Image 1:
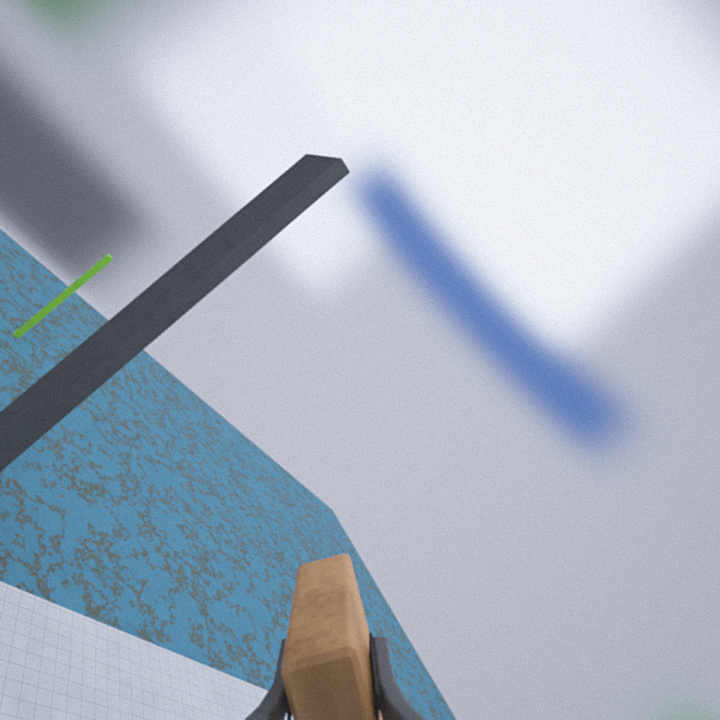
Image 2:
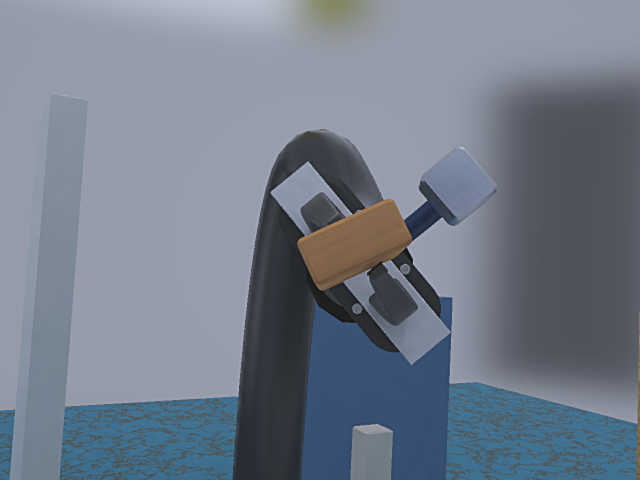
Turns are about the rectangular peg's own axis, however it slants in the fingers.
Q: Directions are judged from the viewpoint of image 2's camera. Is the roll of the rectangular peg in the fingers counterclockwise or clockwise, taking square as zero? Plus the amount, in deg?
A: clockwise, 14.5°
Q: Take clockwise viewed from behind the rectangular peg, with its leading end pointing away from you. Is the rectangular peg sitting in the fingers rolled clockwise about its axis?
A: no
